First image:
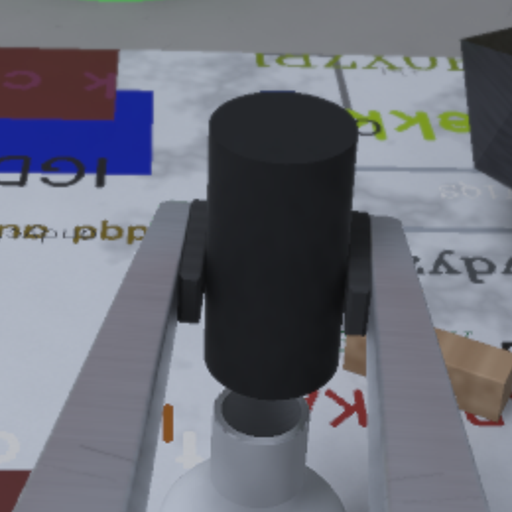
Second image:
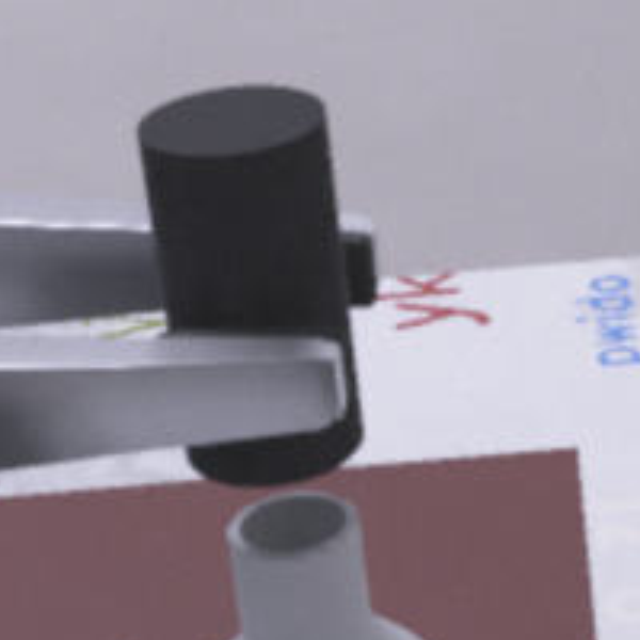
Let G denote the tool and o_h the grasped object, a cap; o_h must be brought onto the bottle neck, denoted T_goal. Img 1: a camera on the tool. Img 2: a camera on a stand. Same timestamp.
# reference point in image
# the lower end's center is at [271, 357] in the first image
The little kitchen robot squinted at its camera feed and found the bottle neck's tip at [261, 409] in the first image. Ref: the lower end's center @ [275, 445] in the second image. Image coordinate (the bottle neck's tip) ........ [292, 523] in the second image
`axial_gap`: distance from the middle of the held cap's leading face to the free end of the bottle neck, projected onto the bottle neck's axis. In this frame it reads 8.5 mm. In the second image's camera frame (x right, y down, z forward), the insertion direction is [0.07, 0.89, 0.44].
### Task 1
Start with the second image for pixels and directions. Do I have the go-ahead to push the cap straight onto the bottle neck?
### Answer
No. Move the cap 1 mm right and 1 mm to the far side. Then guide it straight on.
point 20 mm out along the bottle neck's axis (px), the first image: [271, 274]
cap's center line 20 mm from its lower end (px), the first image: [279, 214]
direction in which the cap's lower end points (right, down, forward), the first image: [-0.04, 0.87, 0.49]
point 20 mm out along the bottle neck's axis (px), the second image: [265, 326]
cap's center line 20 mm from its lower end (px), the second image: [248, 240]
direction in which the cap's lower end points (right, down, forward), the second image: [0.07, 0.90, 0.43]
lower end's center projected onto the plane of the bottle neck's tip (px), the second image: [287, 527]
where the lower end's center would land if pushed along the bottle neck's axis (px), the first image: [267, 412]
